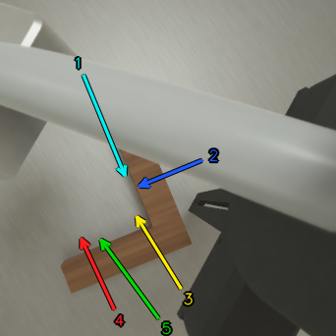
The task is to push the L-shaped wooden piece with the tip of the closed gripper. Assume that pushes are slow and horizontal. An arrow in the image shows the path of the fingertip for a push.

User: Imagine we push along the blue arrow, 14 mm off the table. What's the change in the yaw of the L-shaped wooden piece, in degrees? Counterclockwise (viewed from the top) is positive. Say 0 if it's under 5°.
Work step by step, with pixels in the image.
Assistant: The push goes from [201, 160] to [140, 185].
In the image, it goes mostly left.
The center of mass is at [134, 212].
The push's line passes above the center of mass.
Pushing left, above the center of mass, turns it counterclockwise.
Answer: 12
